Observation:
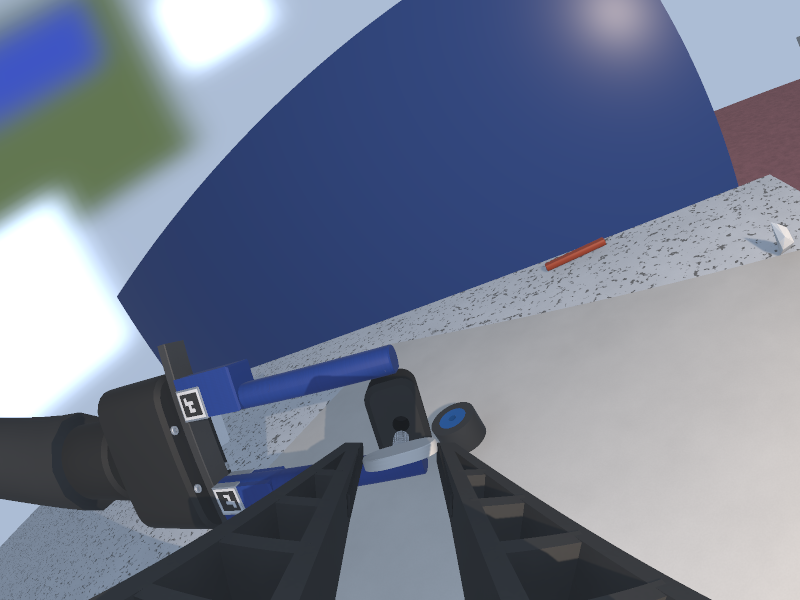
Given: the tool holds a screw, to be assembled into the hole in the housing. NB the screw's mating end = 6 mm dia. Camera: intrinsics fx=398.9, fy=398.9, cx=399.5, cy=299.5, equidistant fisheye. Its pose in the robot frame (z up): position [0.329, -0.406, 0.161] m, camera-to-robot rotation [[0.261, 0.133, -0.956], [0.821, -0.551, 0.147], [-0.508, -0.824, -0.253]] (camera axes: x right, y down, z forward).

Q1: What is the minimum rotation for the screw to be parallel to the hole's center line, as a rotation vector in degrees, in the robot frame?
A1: [2, 9, -4]
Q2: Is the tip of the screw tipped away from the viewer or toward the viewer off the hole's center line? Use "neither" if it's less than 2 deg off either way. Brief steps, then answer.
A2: Tip at [401, 437]
30 mm back along its center line: [399, 454]
If it were straight, that would be at [401, 469]
The difference has a component of 14.7 px toward the viewer
At about 2.88 px/mm, that's 14.7 / 2.88 = 5.1 mm
Its tail end leans asin(5.1 / 30) = 10° that way, so its tip points away from the viewer
Answer: Away
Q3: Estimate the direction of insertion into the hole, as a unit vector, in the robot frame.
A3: [-0.96, 0.15, -0.25]
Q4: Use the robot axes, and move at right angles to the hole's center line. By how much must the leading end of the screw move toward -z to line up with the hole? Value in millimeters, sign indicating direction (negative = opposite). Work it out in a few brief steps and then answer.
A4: Move to the right ≈ -0.1 mm, along [0.26, 0.83, -0.50]
Move away from the viewer ≈ -1.9 mm, along [0.14, -0.54, -0.83]
z: -0.1 × -0.5 + -1.9 × -0.83 = 1.6 mm
Answer: -1.6
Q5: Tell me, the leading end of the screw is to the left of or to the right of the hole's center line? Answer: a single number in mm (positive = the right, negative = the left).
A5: 0.1
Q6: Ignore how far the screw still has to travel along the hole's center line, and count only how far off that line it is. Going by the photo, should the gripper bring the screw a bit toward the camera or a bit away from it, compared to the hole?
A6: A bit toward the camera, 1.9 mm.
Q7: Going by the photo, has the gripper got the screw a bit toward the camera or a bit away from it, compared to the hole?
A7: A bit away from the camera, 1.9 mm.
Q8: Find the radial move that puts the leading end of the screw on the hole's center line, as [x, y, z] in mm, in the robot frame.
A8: [-0.3, 0.9, 1.7]
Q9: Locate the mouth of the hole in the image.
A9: [400, 424]
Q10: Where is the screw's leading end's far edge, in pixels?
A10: [401, 445]
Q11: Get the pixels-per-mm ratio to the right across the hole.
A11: 2.4
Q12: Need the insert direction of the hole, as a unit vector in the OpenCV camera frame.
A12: [0.00, 0.00, 1.00]
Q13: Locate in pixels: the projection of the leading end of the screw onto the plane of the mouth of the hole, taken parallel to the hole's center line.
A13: [401, 428]
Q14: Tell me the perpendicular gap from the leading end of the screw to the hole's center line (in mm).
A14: 1.9
